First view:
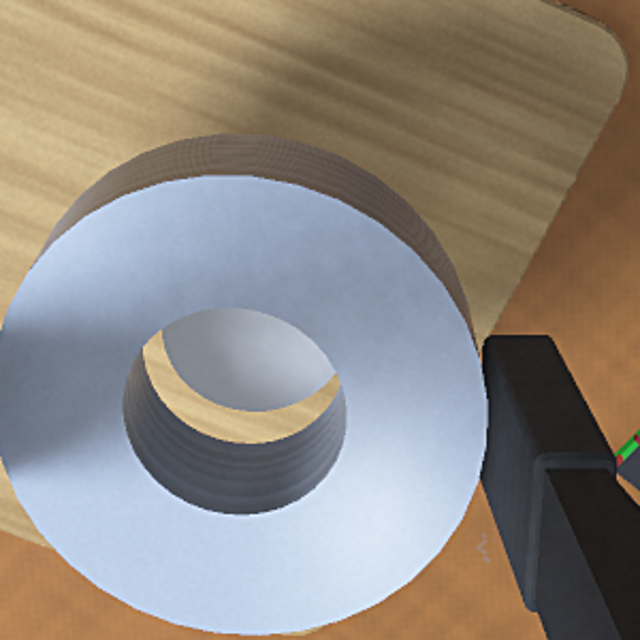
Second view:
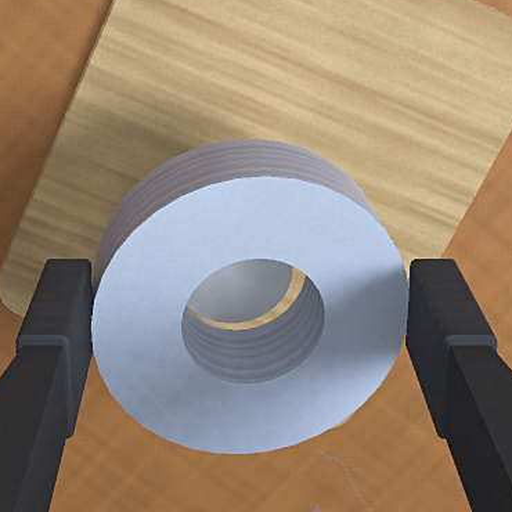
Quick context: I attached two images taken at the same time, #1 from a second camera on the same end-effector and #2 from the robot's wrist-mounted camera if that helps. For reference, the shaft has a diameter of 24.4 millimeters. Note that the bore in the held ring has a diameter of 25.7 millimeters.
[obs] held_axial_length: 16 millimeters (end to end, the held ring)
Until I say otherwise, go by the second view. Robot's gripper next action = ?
Tilt the held ring's tail end 7 deg left and 3 deg to the near side, pivoting on its leading end. Shift the held ring 1.9 mm left and 1.1 mm to the far side. Then slide it straight on.
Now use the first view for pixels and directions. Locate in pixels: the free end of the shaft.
[256, 326]
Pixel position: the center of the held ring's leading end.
[243, 349]
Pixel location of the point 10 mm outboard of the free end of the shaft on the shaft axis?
[261, 367]
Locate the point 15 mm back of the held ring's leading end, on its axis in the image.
[234, 410]
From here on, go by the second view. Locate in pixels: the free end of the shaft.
[231, 268]
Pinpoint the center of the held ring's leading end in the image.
[241, 273]
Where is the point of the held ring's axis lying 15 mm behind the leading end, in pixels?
[253, 320]
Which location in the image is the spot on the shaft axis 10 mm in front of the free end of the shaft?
[232, 296]
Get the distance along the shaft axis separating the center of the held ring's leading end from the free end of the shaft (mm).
3.7 mm
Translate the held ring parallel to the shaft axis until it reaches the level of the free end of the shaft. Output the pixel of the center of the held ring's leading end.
[240, 263]
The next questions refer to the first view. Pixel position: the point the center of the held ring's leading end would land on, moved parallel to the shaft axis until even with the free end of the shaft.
[242, 334]
